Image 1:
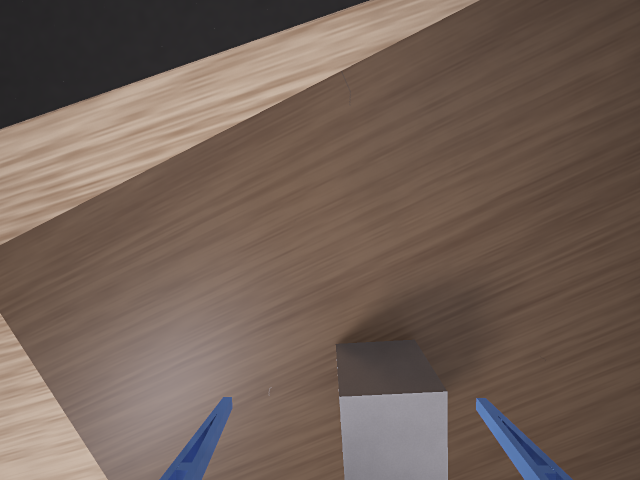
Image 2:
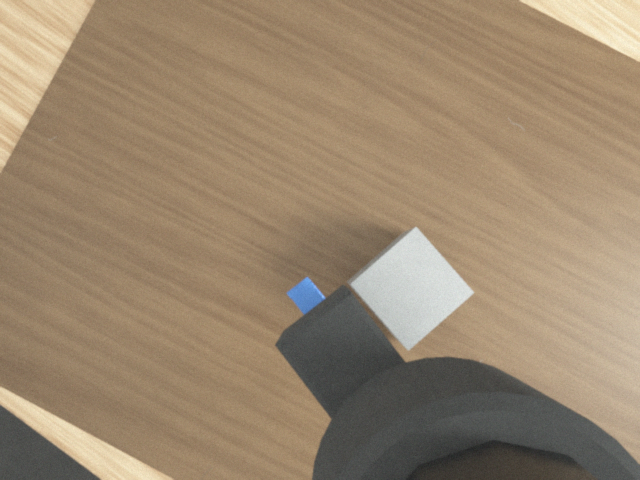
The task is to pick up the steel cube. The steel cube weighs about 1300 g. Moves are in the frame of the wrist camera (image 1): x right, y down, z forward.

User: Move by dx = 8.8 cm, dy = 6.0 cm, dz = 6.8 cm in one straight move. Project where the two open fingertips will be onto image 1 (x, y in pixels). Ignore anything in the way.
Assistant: (406, 437) and (560, 438)

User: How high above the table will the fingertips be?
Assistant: 2.7 cm

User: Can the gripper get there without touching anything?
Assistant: No
